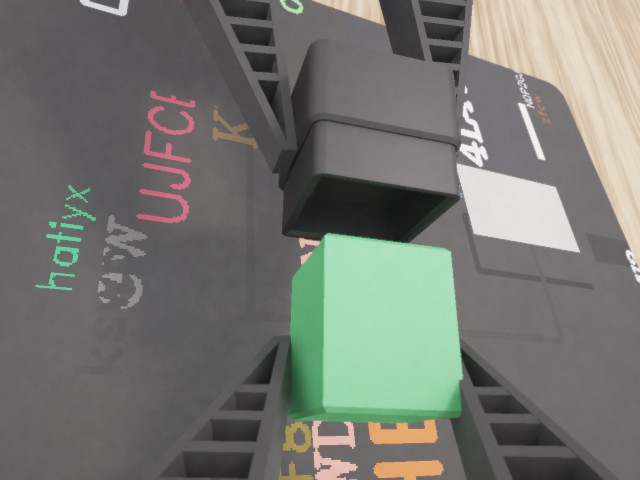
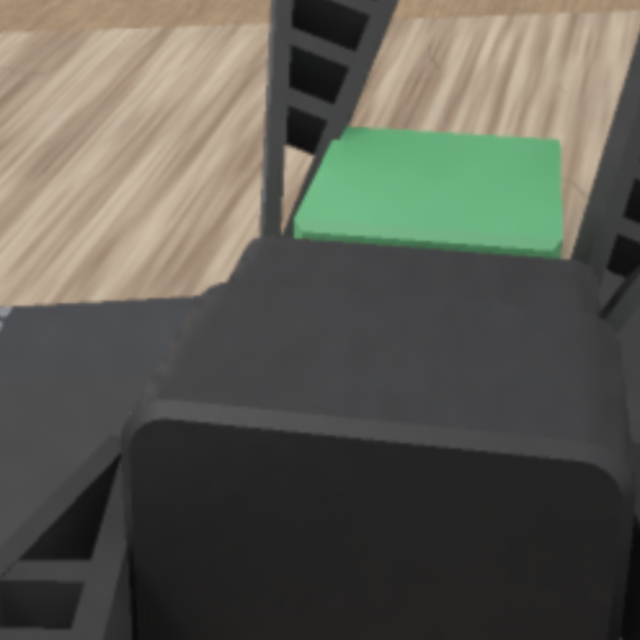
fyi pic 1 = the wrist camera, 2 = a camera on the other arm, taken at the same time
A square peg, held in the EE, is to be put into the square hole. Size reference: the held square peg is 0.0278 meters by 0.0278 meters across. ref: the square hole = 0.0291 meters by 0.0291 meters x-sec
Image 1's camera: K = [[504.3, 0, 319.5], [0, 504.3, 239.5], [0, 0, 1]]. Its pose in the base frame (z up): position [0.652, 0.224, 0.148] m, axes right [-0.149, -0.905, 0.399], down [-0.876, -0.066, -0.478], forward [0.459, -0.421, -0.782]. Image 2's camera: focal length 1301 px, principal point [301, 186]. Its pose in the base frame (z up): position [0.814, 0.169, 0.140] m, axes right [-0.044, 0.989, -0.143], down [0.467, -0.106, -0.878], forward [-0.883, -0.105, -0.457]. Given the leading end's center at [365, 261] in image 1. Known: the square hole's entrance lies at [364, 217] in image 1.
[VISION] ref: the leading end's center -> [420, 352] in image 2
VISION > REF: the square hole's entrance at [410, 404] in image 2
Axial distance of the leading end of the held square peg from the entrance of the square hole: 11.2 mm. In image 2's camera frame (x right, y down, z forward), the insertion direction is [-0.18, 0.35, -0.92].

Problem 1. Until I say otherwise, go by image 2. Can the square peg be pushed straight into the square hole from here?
Yes. It's lined up and straight, so push it straight in.
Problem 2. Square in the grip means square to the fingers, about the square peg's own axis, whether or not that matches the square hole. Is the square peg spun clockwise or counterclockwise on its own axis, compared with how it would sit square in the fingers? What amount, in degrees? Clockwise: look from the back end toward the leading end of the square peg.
Clockwise, 18.6°
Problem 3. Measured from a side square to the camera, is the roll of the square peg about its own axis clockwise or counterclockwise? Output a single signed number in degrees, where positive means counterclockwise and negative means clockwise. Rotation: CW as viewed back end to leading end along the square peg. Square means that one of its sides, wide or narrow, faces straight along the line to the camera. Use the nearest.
-7.7
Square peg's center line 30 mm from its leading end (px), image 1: [368, 397]
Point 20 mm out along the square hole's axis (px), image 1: [365, 298]
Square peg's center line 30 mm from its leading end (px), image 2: [441, 243]
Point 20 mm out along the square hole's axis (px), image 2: [428, 315]
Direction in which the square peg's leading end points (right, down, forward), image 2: [-0.18, 0.35, -0.92]
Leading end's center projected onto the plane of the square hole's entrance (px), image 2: [409, 405]
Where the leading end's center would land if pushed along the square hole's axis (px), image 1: [364, 217]
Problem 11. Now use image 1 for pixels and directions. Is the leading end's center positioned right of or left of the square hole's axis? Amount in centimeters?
Right, 0.01 cm
